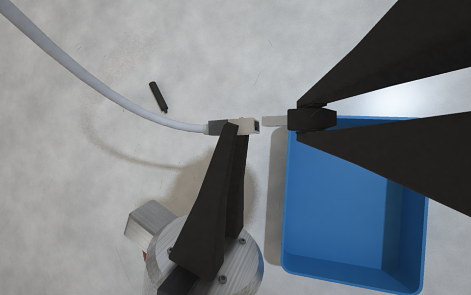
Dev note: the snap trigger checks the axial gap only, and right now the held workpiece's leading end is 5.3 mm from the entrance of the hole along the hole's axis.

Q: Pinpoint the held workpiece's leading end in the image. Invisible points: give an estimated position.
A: x=265, y=121

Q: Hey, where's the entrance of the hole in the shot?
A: x=256, y=126

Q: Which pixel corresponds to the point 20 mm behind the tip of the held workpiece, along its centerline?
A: x=308, y=120

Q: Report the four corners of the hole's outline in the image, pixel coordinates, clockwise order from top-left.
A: x=254, y=120, x=258, y=122, x=259, y=131, x=254, y=129

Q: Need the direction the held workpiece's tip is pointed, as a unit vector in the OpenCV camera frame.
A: [-0.92, -0.01, 0.40]

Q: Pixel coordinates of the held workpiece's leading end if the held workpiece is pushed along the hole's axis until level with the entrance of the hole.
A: x=254, y=122

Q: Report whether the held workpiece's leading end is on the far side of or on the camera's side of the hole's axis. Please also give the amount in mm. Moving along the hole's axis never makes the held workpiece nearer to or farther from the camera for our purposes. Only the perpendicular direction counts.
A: Can't tell exactly from this view: probably between 11.0 mm to the camera's side and 0.0 mm. I'd look again from closer, or from another side.

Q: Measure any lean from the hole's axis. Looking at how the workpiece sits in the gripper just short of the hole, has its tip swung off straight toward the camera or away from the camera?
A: Its tip has swung 6° away from the camera.

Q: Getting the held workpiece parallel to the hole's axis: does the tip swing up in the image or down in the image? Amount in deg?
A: 2° down

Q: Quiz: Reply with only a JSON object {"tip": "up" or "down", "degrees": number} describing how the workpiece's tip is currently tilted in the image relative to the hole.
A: {"tip": "up", "degrees": 2}

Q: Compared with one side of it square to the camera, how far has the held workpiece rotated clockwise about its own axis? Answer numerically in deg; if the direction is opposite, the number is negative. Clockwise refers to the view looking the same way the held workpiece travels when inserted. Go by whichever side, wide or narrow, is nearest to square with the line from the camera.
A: 4

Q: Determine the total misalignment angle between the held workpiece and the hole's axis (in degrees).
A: 7
